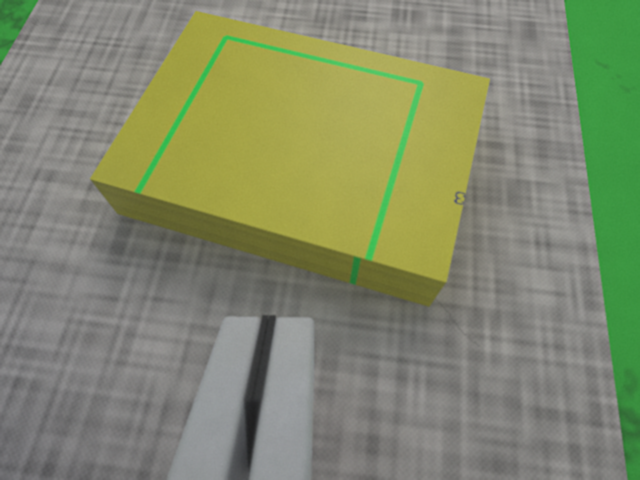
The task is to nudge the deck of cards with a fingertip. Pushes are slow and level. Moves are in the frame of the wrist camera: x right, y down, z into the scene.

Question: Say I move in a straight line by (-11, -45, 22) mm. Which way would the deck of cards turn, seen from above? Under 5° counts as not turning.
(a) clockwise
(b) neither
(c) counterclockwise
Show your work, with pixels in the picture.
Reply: The push goes from (270, 346) to (239, 172).
In the picture, it goes mostly up.
The center of mass is at (302, 146). Projected to the push's height, it's at (302, 135).
The push's line passes left of the center of mass.
Pushing up, left of the center of mass, turns it clockwise.
Answer: a
